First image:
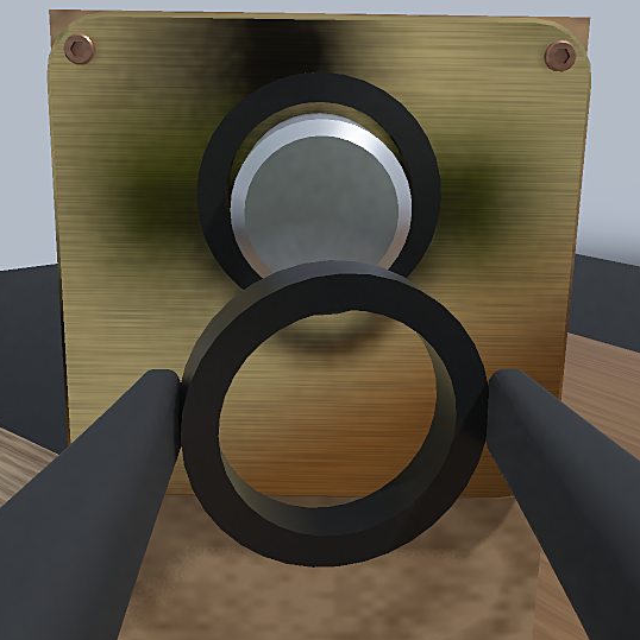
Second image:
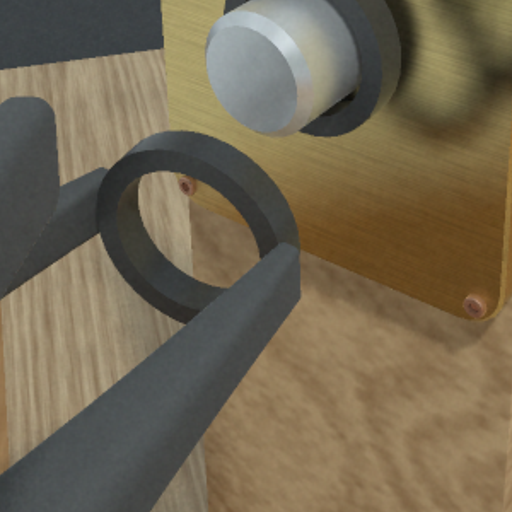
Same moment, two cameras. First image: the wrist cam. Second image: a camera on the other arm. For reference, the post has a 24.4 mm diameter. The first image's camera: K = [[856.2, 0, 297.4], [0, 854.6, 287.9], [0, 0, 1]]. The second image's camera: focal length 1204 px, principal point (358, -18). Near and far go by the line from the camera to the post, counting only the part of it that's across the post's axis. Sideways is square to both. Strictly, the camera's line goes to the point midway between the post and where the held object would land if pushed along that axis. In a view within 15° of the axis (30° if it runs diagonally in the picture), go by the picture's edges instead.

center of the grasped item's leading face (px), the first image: (327, 404)
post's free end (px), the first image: (321, 213)
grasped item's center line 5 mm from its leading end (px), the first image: (336, 420)
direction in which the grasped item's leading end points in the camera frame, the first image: [-0.19, -0.26, 0.95]
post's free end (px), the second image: (250, 79)
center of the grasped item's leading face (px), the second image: (206, 220)
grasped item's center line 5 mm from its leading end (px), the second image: (192, 237)
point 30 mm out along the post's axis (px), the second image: (131, 156)
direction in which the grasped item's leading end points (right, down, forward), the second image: [0.39, -0.39, 0.83]
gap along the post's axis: 14.3 mm
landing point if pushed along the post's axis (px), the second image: (257, 182)
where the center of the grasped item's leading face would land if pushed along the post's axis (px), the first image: (324, 365)
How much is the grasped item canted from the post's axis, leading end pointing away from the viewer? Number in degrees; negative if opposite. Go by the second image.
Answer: +7
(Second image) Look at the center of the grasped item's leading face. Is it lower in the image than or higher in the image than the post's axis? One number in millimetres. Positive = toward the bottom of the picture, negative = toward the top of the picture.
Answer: +15.8
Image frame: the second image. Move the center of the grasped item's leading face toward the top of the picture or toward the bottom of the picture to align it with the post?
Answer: up
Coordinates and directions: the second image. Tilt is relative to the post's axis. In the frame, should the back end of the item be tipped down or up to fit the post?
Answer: up
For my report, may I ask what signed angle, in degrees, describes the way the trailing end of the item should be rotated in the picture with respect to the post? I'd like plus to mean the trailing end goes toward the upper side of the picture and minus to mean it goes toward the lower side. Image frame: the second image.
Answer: +8°
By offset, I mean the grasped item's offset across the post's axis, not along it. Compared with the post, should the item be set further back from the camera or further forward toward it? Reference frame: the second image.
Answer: Further forward
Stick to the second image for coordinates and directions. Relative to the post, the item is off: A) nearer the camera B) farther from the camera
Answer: B
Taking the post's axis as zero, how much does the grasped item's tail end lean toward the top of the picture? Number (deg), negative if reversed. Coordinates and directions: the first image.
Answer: -1
